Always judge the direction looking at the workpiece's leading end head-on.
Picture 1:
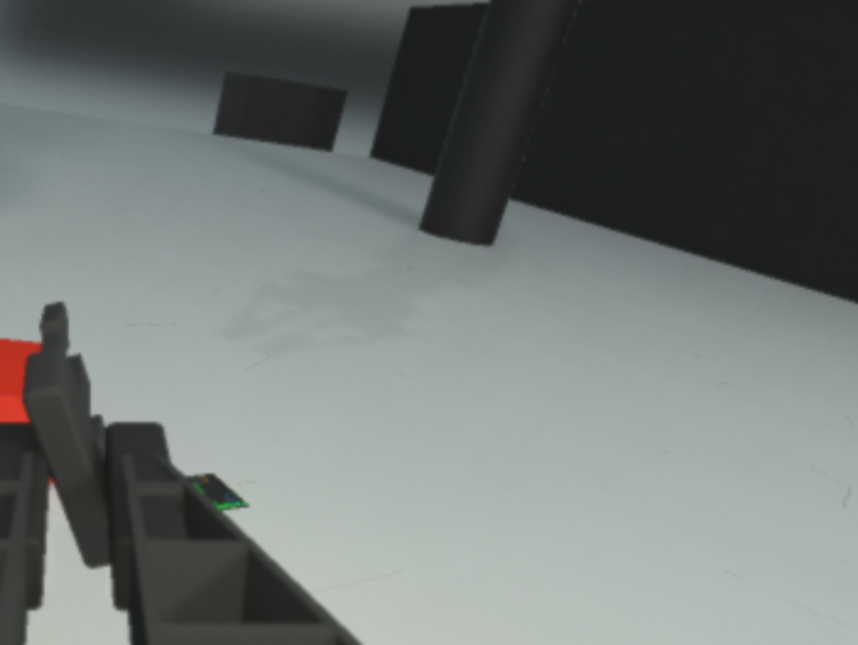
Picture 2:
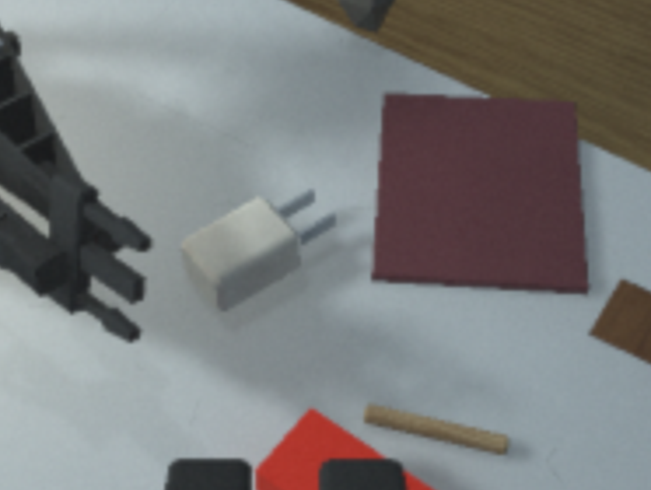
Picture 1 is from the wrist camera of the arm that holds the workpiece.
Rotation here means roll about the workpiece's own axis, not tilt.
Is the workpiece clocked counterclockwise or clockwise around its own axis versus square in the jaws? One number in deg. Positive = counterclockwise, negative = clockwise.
-16

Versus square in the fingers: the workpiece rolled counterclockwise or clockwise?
clockwise

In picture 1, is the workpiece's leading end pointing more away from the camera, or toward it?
away
